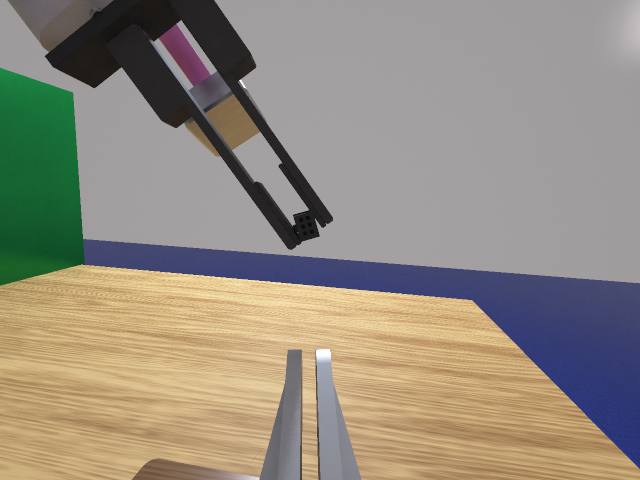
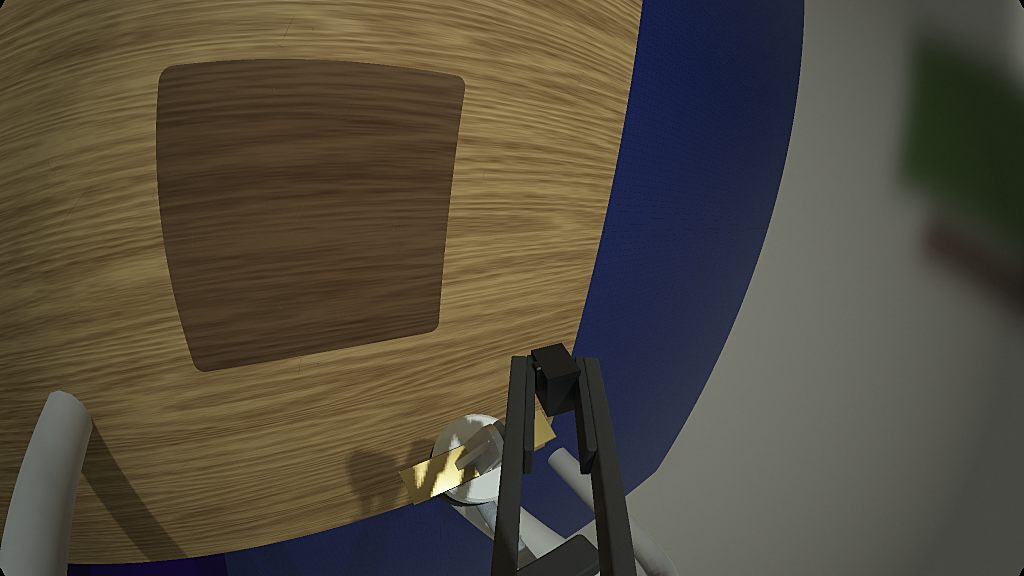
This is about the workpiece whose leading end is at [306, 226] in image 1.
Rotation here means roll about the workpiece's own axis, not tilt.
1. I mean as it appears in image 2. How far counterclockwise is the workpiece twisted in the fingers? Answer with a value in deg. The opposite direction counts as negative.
+20
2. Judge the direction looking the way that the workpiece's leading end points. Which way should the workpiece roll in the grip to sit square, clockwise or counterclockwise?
Clockwise
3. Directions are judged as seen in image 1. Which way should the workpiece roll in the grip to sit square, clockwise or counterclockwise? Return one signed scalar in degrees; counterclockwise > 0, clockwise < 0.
+20
